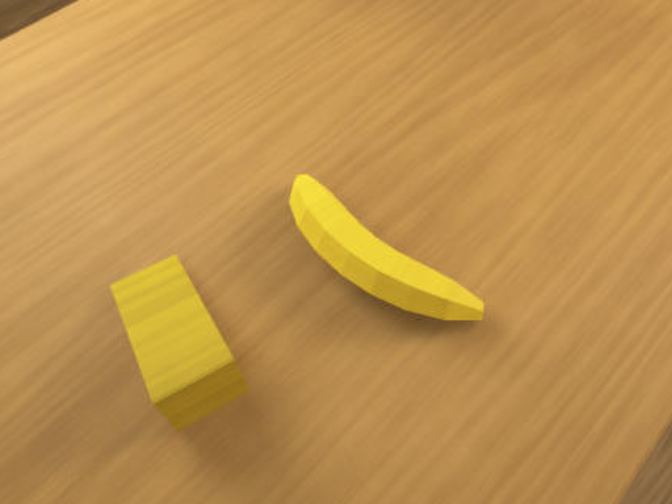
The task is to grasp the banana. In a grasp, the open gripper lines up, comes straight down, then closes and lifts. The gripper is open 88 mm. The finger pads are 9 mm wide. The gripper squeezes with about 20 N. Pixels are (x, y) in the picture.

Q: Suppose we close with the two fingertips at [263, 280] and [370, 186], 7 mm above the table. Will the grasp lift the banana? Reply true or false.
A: true
